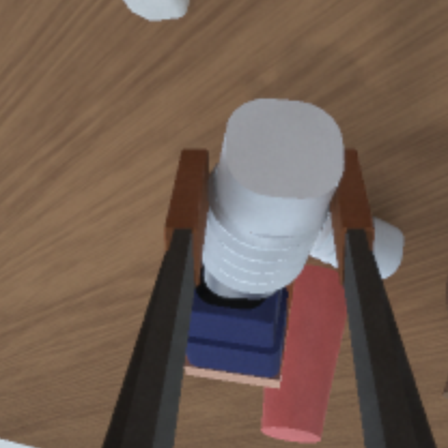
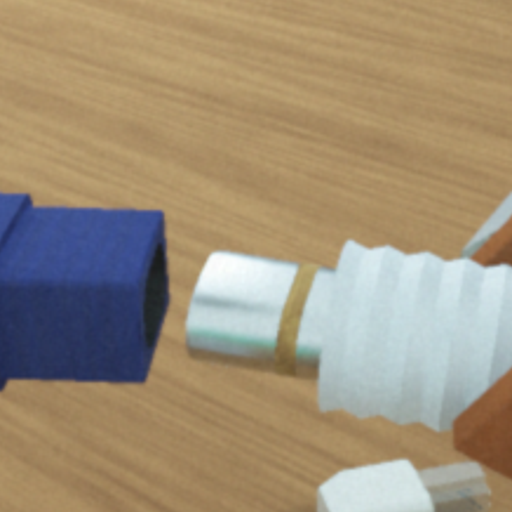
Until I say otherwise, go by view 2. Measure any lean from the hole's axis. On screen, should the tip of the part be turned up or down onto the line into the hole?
down
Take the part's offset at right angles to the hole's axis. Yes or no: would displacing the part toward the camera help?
No
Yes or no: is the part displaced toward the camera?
Yes
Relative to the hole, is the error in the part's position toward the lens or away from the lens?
Toward the lens
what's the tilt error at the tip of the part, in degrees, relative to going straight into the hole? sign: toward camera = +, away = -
-6.0°
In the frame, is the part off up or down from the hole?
down
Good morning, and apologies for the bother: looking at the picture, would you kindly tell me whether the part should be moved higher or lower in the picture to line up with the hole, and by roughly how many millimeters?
Higher, by 1.3 mm
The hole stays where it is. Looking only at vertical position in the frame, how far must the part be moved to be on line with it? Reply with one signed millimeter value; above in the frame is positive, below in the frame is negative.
+1.3 mm
